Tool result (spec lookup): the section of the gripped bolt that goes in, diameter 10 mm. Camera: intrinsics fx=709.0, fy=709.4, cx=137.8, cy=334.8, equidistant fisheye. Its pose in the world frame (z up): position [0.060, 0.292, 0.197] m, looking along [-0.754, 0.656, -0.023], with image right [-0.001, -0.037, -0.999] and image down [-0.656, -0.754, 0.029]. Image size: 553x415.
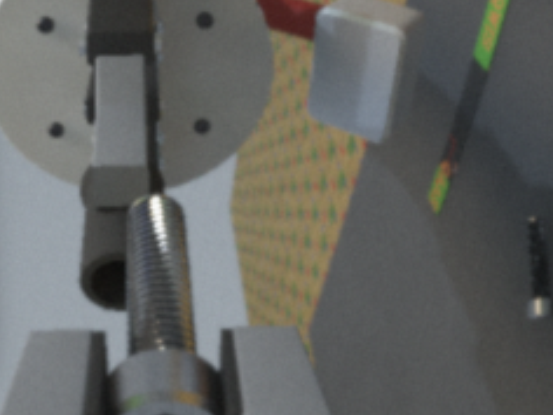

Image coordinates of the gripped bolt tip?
[156, 215]
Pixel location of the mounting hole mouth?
[120, 283]
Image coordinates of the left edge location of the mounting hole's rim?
[90, 283]
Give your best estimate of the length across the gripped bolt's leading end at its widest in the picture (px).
56 px
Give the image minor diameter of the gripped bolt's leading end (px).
44 px
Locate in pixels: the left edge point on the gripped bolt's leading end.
[128, 216]
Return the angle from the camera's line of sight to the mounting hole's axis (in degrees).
42 degrees
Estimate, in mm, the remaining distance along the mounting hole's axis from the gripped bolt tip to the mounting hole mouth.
0.2 mm
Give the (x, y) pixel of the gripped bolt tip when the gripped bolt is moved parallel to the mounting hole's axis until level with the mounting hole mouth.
[156, 215]
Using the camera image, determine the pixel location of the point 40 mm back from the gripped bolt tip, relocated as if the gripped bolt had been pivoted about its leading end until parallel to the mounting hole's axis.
[163, 401]
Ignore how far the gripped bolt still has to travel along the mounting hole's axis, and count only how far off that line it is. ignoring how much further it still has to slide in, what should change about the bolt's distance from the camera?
make it farther
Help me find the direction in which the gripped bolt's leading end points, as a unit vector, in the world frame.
[-0.04, 1.00, -0.03]
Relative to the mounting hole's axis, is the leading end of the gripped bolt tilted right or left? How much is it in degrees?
0 degrees
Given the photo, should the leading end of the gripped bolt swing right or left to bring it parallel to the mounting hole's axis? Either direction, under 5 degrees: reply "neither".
neither
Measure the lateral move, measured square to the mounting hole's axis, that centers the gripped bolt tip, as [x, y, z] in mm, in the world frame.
[-15.6, -0.5, 6.4]
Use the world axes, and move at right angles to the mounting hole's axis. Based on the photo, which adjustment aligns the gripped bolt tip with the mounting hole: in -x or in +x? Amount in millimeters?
-x, 15.6 mm
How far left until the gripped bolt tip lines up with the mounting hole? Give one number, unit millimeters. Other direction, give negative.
6.4
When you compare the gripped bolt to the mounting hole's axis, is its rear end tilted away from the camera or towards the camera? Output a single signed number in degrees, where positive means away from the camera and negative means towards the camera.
0
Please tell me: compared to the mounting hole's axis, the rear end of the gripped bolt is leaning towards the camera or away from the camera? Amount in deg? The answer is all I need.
0 degrees
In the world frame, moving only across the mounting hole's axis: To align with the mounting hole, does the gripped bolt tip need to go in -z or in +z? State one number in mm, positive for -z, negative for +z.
-6.4
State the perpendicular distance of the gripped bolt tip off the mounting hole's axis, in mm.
16.9 mm
